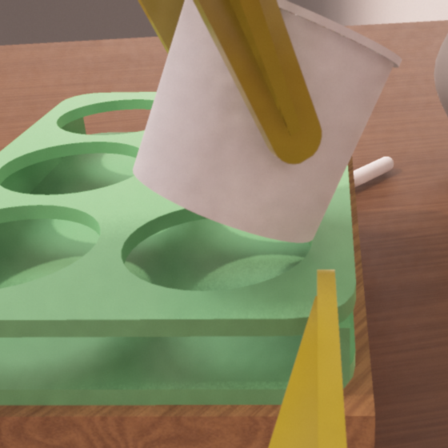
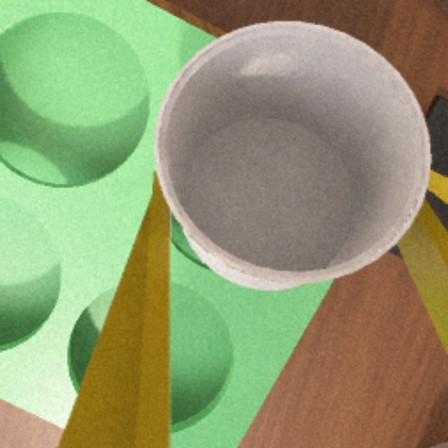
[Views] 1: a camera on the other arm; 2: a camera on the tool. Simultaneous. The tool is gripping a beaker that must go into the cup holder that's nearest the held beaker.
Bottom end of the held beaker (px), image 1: x=225, y=202
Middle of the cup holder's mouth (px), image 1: x=217, y=241
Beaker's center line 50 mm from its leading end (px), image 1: x=289, y=36
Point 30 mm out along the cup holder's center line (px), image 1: x=209, y=148
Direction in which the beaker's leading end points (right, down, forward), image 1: [-0.38, 0.91, 0.19]
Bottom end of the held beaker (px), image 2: x=266, y=199
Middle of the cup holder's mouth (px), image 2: x=240, y=192
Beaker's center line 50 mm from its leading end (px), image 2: x=287, y=150
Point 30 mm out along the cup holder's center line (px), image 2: x=251, y=216
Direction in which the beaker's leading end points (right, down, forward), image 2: [0.04, 0.33, 0.94]
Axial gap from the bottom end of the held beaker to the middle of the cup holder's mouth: 15 mm
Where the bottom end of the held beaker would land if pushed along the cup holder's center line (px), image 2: x=260, y=188
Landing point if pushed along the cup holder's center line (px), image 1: x=229, y=249

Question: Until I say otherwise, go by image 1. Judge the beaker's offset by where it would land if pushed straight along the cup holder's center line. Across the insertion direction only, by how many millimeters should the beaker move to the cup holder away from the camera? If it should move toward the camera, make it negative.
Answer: +6 mm

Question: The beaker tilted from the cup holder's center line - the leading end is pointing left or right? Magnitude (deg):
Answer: Left, 25 deg

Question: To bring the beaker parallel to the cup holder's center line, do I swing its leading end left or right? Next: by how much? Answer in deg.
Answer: Right, 25 deg

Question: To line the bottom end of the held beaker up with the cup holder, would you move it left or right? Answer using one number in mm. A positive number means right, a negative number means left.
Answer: -3

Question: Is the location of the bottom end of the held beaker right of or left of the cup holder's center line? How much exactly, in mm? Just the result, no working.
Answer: Right, 3 mm

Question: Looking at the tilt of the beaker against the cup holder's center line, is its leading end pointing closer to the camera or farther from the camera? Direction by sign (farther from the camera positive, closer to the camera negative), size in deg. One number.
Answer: -11

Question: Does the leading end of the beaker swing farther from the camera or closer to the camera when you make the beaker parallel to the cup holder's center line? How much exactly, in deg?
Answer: Farther, 11 deg
